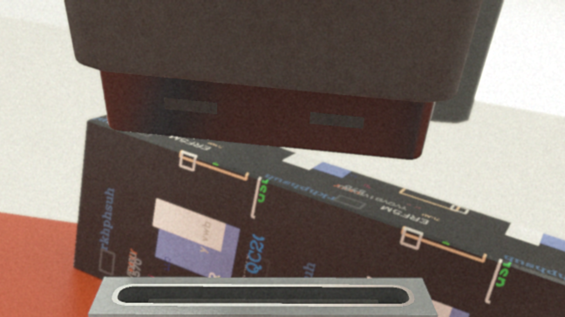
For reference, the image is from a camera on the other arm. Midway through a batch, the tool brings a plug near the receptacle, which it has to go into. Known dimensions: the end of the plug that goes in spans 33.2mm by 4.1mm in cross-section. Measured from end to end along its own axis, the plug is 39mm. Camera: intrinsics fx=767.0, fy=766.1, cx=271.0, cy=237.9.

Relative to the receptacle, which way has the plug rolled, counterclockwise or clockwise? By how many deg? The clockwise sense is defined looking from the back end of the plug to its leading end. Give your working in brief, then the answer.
Across its leading end, its midline runs from [110, 118] to [421, 149]
Matched to the receptacle, that would run from [107, 130] to [420, 138]
So it's rolled about 6° clockwise
Answer: clockwise, 6°
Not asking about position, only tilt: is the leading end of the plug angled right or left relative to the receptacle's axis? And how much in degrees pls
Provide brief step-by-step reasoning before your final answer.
Leading end at [264, 134]
10 mm back along its center line: [267, 55]
If it were straight, that would be at [265, 37]
The difference has a component of 2.4 px right
At about 10.19 px/mm, that's 2.4 / 10.19 = 0.2 mm
Its back end leans asin(0.2 / 10) = 1° that way, so its leading end points left
Answer: left, 1°
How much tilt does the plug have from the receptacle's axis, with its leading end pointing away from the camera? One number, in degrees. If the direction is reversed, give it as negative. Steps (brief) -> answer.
If it were straight, the plug would be seen about 75° from end-on
It's seen about 48° from end-on
Its back end leans 75 - 48 = 27° towards the camera, so its leading end points away from the camera
Answer: 27
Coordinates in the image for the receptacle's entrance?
[263, 295]
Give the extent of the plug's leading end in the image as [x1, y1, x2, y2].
[111, 108, 421, 160]
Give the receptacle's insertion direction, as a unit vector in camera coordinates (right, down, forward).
[-0.01, 0.92, 0.39]
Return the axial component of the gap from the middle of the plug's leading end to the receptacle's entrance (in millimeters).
19.1 mm
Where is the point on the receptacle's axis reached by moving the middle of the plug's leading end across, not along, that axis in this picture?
[264, 134]
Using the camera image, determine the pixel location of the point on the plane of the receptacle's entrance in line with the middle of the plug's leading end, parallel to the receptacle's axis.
[263, 295]
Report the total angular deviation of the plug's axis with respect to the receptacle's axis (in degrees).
27°
